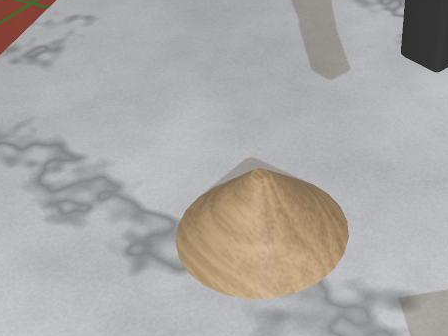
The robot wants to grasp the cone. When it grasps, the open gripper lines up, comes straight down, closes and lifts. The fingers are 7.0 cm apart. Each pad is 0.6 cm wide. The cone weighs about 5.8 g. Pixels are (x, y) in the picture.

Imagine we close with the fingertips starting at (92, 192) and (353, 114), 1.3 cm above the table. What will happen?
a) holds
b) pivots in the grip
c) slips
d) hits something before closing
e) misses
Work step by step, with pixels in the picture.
Way in: clear.
Between the pads: nothing. They close 0.6 cm short of it.
Answer: e
